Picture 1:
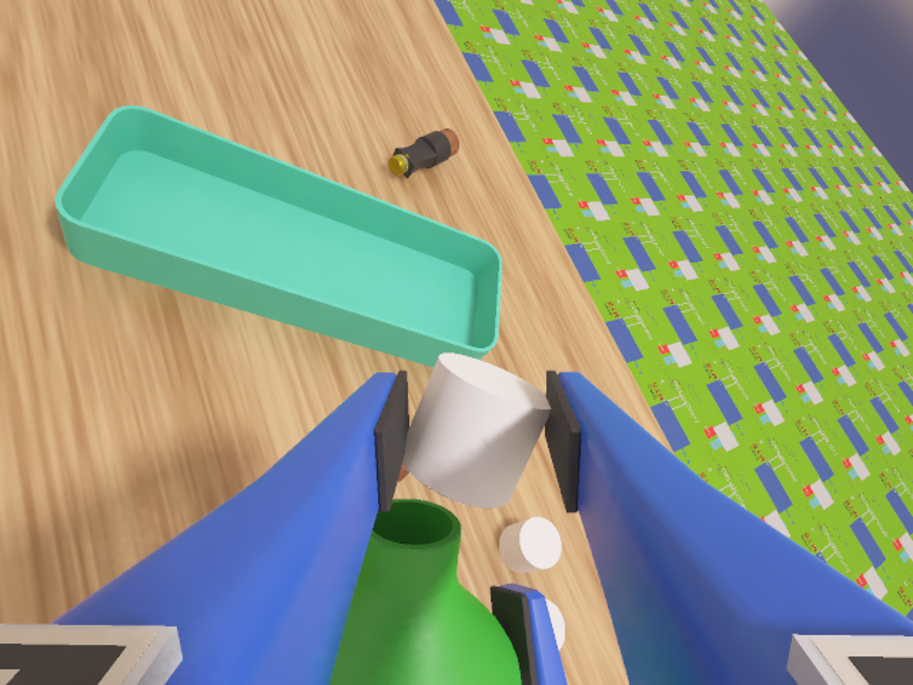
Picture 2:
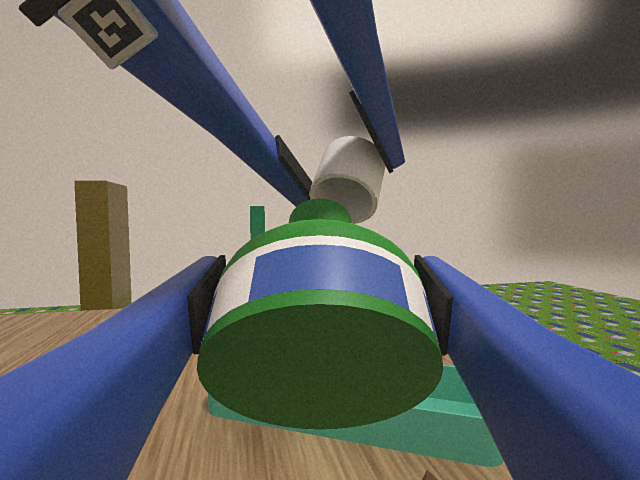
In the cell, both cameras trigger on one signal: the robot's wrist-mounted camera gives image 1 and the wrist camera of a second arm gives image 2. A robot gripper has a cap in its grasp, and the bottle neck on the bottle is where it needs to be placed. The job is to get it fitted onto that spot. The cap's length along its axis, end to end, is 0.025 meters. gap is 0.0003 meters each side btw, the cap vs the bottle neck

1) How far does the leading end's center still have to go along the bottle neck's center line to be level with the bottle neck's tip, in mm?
12.3 mm

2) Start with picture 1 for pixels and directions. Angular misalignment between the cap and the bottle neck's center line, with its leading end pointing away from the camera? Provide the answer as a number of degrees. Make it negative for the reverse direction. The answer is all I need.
+1

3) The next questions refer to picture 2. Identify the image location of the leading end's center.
[342, 200]

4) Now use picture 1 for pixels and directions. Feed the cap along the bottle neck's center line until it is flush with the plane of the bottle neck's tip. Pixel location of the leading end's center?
[449, 520]

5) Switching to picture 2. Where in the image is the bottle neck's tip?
[320, 223]

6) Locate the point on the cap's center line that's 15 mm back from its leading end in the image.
[349, 177]

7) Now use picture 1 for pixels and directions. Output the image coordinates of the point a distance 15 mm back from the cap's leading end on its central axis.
[479, 417]

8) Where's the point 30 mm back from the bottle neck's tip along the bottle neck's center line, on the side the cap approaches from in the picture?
[423, 401]

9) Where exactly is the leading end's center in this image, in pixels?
[455, 472]

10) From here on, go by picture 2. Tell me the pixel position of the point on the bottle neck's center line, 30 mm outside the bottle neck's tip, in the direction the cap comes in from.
[320, 181]

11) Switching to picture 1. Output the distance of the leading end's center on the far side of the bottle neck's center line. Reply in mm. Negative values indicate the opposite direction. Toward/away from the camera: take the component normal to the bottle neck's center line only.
+2.7

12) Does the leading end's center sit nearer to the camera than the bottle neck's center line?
no

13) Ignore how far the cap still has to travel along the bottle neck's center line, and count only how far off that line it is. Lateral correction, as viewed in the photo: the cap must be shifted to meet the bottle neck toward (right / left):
Left

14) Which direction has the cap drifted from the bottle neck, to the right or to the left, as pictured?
It has drifted to the right.

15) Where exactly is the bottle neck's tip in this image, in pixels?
[411, 521]

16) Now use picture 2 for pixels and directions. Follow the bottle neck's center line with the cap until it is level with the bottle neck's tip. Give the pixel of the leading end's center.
[344, 219]

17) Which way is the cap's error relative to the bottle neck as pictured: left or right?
Right

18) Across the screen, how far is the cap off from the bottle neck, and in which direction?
9.5 mm to the right
